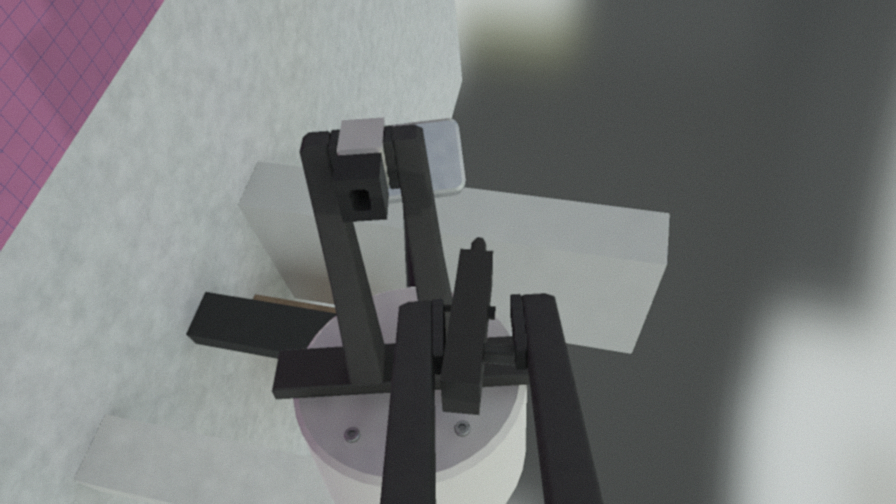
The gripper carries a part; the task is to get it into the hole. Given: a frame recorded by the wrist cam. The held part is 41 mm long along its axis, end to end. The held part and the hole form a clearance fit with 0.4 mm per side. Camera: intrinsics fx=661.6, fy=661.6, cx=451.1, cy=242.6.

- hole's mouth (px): [360, 201]
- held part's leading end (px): [479, 241]
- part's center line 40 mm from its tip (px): [460, 393]
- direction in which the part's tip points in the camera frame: [0.12, -0.72, 0.69]
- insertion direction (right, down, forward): [-0.02, -0.71, 0.70]
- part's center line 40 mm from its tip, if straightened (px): [491, 394]
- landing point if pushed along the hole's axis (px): [479, 233]
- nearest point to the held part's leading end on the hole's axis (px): [359, 208]
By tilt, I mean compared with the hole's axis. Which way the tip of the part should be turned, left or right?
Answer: It should be turned to the left.
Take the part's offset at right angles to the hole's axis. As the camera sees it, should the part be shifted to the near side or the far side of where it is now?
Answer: the near side
